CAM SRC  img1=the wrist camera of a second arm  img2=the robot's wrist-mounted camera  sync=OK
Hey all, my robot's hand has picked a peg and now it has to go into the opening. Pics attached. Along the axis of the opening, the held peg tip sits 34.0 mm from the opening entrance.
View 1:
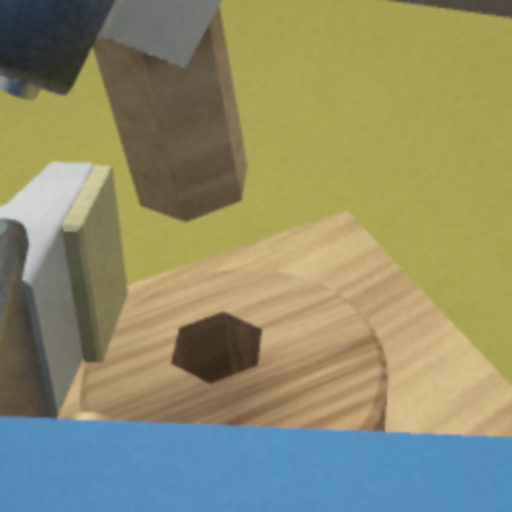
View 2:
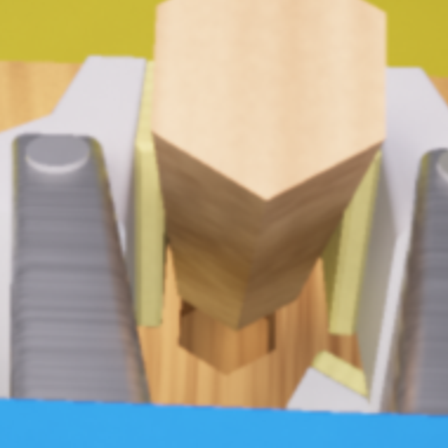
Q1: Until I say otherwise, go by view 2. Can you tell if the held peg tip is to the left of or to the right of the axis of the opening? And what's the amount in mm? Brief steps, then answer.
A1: Bottom at (237, 264), opening at (227, 320)
Gap along the axis ≈ 34.0 mm
Pushed straight in, it lands at (228, 320)
Its miss has a component of 0.7 px to the right
Scale that way ≈ 6.52 px/mm
Offset = 0.7 / 6.52 = 0.1 mm
Answer: right, 0.1 mm

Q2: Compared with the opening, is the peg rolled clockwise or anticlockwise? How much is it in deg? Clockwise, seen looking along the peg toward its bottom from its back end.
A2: 0°

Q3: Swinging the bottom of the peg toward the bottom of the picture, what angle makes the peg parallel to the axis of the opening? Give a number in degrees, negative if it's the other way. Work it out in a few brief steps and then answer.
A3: Bottom at (237, 264)
50 mm back along its center line: (256, 148)
If it were straight, that would be at (264, 105)
The difference has a component of 42.7 px toward the bottom of the picture
At about 11.7 px/mm, that's 42.7 / 11.7 = 3.6 mm
Its back end leans asin(3.6 / 50) = 4° that way, so its bottom points toward the top of the picture
Answer: 4
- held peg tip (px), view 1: (194, 185)
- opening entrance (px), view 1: (217, 346)
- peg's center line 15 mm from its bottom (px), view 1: (173, 94)
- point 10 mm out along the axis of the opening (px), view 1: (211, 304)
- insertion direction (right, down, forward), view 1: [0.02, 0.75, 0.66]
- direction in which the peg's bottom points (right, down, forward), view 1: [0.09, 0.73, 0.68]
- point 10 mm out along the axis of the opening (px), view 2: (230, 306)
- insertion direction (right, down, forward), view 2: [0.00, 0.32, 0.95]
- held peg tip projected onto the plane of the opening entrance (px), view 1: (217, 346)
